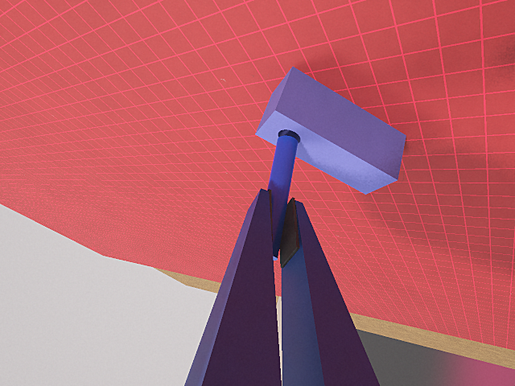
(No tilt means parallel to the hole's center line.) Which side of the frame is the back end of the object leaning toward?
Right
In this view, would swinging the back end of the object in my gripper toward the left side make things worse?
No
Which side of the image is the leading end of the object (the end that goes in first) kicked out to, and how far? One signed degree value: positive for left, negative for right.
8°
